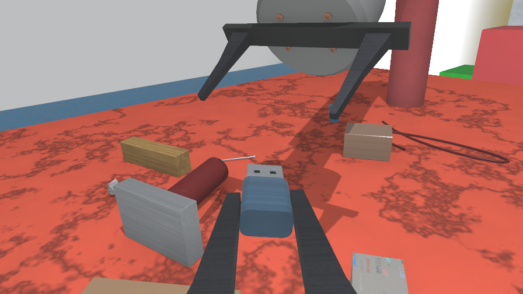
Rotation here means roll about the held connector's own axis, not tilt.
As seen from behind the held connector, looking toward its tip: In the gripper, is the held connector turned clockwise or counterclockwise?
clockwise

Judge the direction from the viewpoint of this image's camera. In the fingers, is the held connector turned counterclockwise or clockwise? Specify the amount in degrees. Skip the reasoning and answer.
7° clockwise
